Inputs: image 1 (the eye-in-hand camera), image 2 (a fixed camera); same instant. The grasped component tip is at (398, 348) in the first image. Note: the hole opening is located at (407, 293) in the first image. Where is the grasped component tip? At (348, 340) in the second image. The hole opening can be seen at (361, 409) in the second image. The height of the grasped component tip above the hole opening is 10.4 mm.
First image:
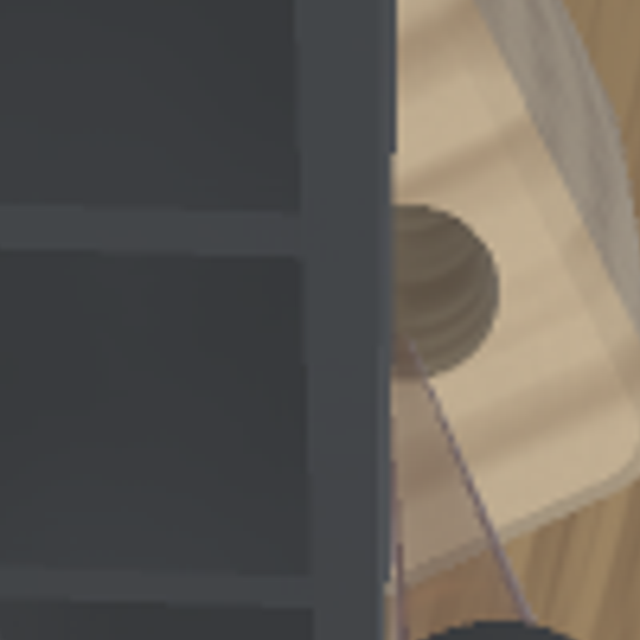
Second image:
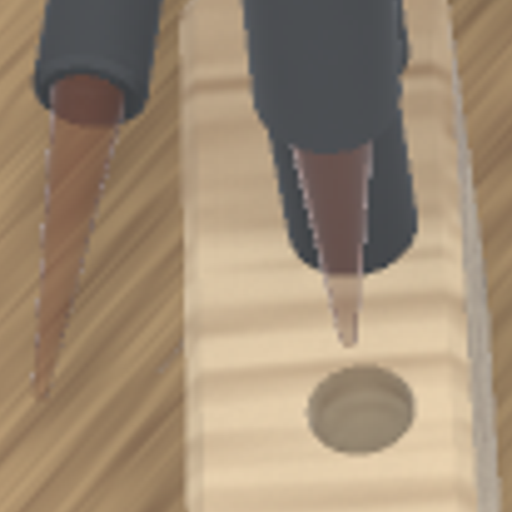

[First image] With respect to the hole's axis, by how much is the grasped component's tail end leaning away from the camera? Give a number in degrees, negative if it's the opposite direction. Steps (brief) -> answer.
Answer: If it were straight, the grasped component would be seen about 22° from end-on
It's seen about 25° from end-on
Its tail end leans 25 - 22 = 3° away from the camera, so its tip points towards the camera
Answer: 3
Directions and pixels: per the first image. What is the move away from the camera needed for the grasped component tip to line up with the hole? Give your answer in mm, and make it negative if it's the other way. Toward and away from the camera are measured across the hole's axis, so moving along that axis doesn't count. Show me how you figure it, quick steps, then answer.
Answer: The first image: tip at (398, 348), hole at (407, 293)
The second image: tip at (348, 340), hole at (361, 409)
Let g be the gap along the axis, d the offset away from the first image's camera, and s the offset to the right in the first image
s ≈ -0.6 mm
In the first image it looks 3.0 mm out along the axis: 0.36 g + 0.93 d = 3.0
In the second image it looks 6.8 mm out along the axis: 0.58 g - 0.7 d - 0.43 s = 6.8
Solving: g = 10.3 mm, d = -0.8 mm
Answer: 0.8
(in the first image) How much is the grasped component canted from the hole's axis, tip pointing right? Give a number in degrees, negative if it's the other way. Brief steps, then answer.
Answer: Tip at (398, 348)
30 mm back along its center line: (458, 609)
If it were straight, that would be at (404, 584)
The difference has a component of 53.9 px right
At about 20.45 px/mm, that's 53.9 / 20.45 = 2.6 mm
Its tail end leans asin(2.6 / 30) = 5° that way, so its tip points left
Answer: -5
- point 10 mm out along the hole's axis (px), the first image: (409, 360)
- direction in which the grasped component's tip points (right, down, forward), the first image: [-0.09, -0.59, 0.80]
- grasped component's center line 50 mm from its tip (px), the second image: (323, 47)
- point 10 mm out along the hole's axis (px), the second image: (350, 351)
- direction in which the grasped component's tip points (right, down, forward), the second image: [-0.10, 0.48, 0.87]
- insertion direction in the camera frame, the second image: [-0.03, 0.54, 0.84]
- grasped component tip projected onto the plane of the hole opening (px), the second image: (359, 401)
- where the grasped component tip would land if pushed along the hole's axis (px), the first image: (397, 279)
